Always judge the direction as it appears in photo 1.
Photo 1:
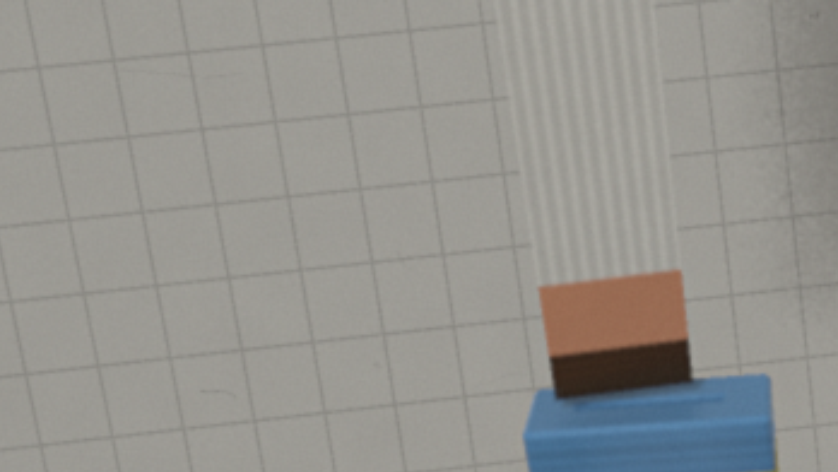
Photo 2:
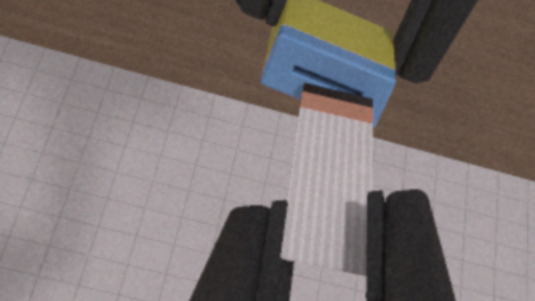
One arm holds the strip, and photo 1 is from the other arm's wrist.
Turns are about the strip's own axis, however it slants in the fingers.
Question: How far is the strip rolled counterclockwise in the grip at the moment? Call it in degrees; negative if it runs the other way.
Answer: -20.7
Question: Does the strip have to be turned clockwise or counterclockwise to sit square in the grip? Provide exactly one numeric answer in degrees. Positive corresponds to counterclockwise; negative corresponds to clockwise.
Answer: 20.7
